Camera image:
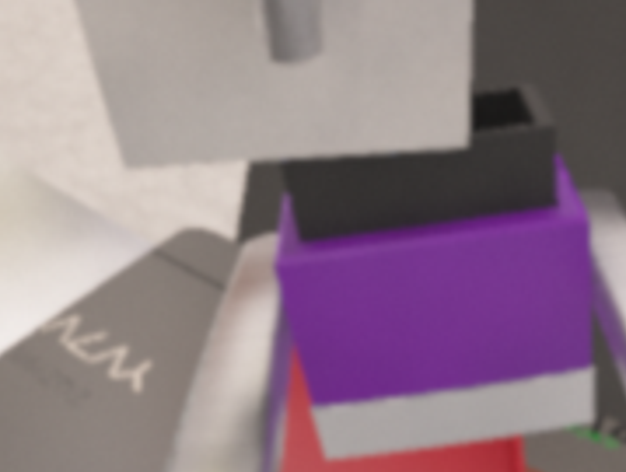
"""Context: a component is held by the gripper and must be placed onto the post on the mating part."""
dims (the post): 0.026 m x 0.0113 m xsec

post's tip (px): (414, 119)
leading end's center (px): (296, 105)
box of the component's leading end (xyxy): [125, 50, 467, 172]
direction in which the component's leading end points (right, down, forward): [0.01, 0.72, 0.69]
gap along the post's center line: 3.6 mm
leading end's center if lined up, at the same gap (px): (409, 86)
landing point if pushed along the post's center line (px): (303, 138)
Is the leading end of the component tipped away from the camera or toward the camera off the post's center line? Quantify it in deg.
away, 14.5°
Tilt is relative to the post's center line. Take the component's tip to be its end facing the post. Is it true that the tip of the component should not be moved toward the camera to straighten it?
No
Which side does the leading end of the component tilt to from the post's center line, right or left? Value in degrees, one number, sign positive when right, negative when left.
-4.3
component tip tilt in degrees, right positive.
-4.3
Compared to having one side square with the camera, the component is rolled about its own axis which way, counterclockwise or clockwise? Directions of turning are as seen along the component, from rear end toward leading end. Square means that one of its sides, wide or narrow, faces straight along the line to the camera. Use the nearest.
clockwise
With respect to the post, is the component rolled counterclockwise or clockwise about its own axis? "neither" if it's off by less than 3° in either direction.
neither
